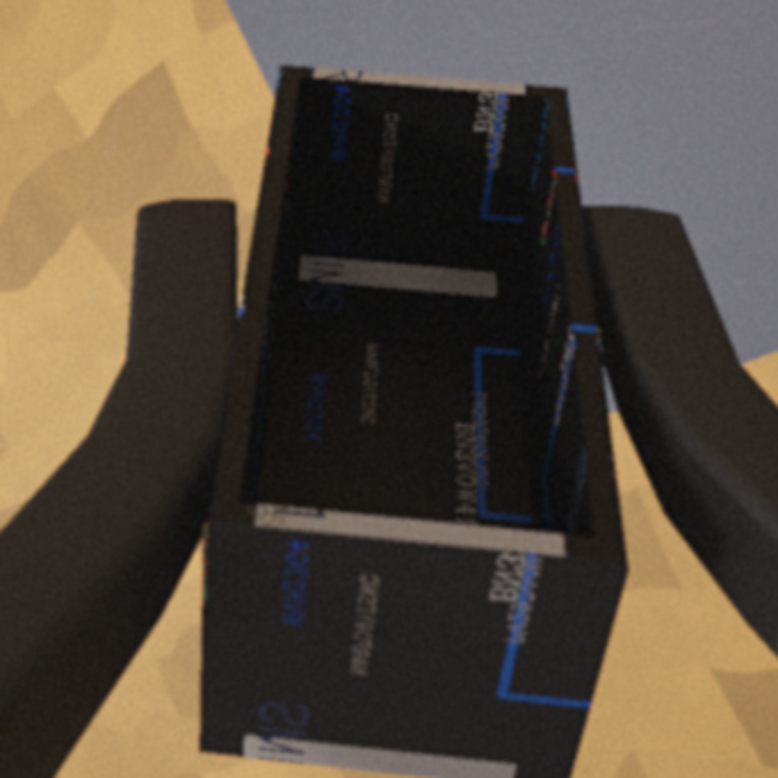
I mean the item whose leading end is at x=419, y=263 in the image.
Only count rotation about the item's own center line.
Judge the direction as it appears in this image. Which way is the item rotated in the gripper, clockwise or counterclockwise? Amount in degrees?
clockwise, 7°
